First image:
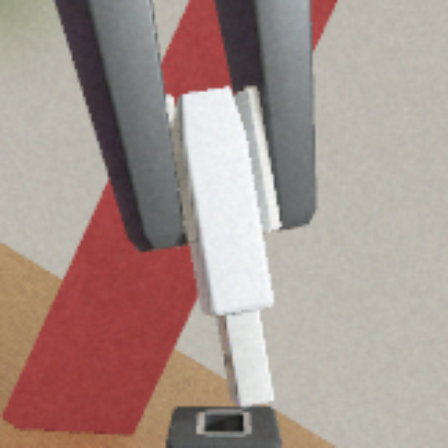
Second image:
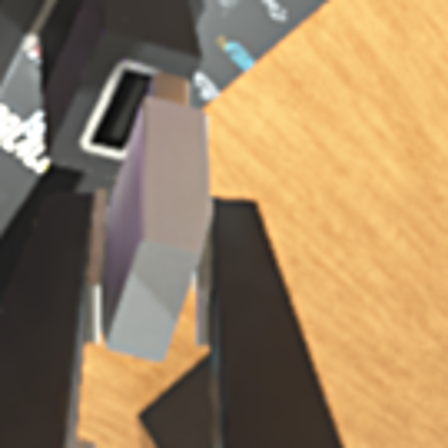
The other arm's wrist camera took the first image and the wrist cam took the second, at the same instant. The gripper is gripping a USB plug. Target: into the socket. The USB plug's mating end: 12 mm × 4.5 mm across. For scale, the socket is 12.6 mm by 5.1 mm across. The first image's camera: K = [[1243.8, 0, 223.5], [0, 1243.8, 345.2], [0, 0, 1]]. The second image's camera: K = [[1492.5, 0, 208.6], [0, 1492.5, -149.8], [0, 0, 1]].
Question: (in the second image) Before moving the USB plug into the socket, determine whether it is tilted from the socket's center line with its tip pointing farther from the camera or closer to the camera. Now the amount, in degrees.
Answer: 9° farther
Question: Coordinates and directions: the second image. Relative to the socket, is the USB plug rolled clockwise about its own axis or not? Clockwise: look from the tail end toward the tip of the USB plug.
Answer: no
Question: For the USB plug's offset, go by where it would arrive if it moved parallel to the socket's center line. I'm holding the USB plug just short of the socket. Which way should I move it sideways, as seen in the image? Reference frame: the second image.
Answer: Left.
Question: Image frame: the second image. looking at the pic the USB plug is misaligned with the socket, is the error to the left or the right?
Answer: to the right
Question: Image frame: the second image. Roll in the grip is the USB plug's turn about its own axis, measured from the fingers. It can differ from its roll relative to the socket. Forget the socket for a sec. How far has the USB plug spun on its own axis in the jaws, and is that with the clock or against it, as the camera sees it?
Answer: 15 degrees with the clock
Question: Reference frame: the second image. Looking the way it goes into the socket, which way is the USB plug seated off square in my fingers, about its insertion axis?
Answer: Clockwise
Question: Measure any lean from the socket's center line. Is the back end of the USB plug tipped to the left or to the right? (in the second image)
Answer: left
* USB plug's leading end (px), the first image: (251, 401)
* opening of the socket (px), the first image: (223, 422)
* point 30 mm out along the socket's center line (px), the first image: (223, 187)
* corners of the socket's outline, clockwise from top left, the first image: (205, 412), (242, 412), (244, 433), (203, 433)
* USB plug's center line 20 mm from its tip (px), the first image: (226, 249)
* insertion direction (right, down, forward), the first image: [0.00, 0.99, 0.15]
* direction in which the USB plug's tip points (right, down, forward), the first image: [0.17, 0.98, 0.05]
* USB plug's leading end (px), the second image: (158, 115)
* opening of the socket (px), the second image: (123, 110)
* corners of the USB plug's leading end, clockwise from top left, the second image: (154, 69), (189, 78), (161, 160), (127, 151)
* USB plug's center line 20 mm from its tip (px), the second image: (155, 199)
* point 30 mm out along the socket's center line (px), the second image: (147, 274)
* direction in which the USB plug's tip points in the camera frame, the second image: [-0.02, -0.31, 0.95]
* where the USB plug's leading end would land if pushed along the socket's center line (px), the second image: (156, 104)
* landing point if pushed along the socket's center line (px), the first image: (251, 419)
